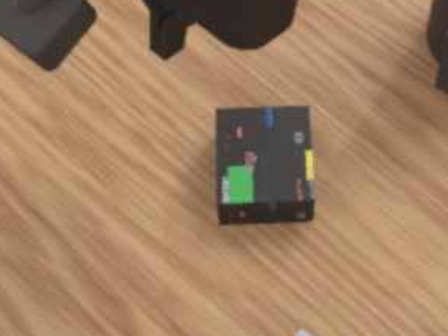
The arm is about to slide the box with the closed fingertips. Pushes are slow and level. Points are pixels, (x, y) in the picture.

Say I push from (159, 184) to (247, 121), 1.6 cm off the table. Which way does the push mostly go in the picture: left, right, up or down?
right

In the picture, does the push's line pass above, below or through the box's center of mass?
Above it

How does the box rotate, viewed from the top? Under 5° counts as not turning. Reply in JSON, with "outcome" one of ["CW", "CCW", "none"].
{"outcome": "CW"}
